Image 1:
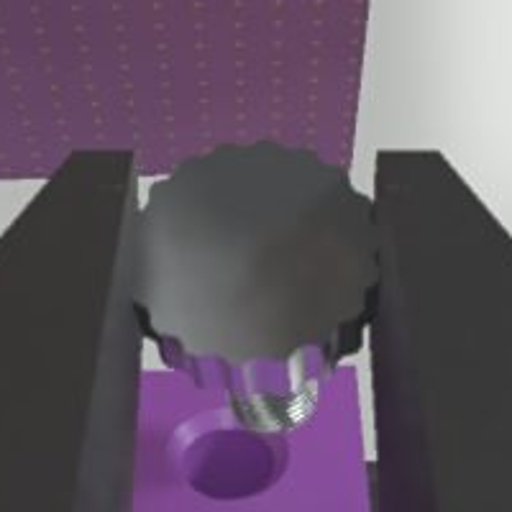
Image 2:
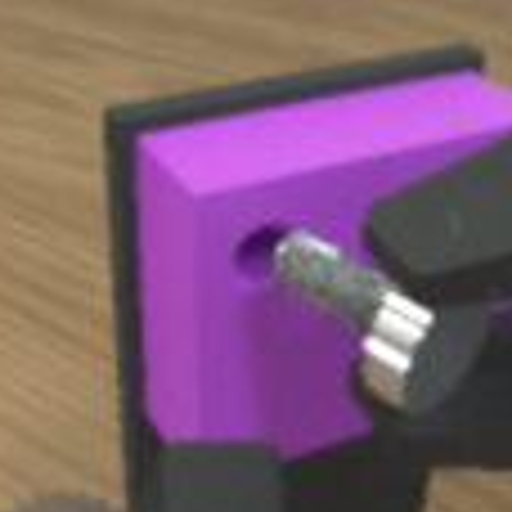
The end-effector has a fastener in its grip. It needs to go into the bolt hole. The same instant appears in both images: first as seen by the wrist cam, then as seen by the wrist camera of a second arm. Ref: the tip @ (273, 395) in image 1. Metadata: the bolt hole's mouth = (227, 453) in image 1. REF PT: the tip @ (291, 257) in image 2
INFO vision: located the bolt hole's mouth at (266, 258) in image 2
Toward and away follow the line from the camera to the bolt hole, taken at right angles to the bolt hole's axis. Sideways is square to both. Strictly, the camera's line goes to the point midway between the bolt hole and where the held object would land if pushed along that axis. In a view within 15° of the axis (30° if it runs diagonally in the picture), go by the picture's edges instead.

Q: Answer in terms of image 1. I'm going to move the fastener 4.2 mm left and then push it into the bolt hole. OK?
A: No. Tilt the fastener's tail end 3 degrees right and 19 degrees away from the camera, pivoting on its tip. Then make that move, and slide it straight in.
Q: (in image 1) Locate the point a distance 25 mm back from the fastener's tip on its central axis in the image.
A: (253, 254)
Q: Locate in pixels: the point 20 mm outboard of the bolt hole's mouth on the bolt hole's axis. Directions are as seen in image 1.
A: (220, 290)
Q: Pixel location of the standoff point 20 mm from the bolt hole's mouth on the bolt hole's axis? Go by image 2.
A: (340, 331)
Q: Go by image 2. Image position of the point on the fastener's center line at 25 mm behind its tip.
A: (443, 342)
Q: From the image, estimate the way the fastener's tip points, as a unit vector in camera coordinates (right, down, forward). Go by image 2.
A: [-0.67, -0.39, 0.64]
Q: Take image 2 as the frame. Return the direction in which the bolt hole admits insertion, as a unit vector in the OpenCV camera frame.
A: [-0.39, -0.43, 0.82]
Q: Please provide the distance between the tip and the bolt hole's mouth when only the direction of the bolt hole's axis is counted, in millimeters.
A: 7.3 mm
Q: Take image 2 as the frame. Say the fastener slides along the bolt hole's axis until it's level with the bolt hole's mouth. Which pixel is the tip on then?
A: (266, 232)
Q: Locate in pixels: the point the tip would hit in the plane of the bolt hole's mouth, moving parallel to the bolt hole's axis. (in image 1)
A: (273, 451)
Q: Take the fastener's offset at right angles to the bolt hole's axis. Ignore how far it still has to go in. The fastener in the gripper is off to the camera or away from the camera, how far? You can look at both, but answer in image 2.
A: To the camera, 3.3 mm.
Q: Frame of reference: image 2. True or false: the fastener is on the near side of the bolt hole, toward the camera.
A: True
